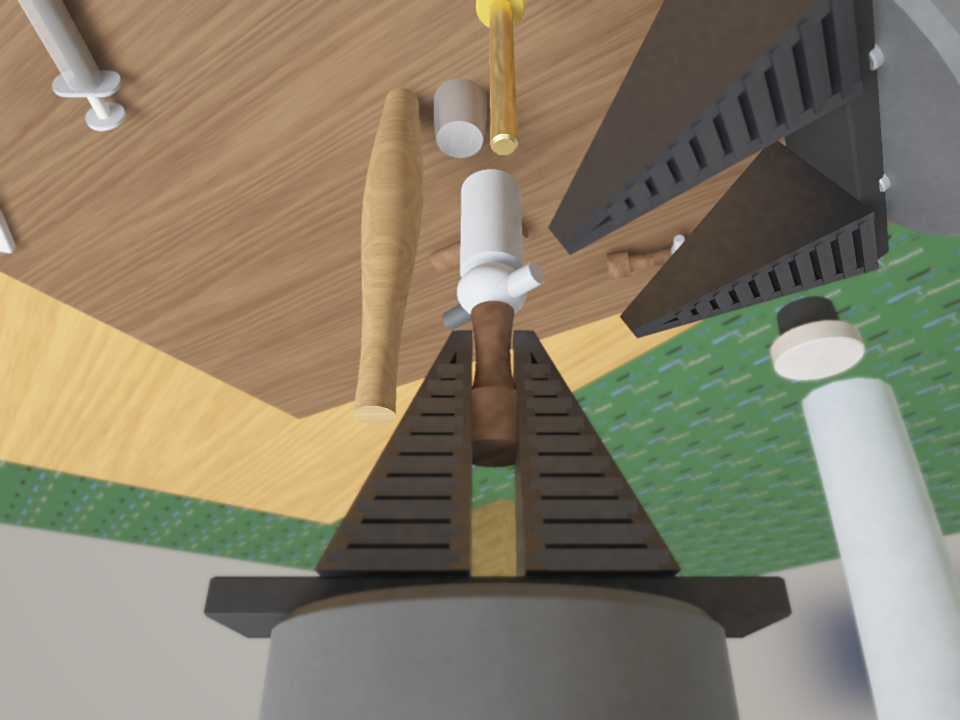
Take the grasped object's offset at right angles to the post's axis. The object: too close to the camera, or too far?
Too far

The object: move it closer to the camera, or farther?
Closer

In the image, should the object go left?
No
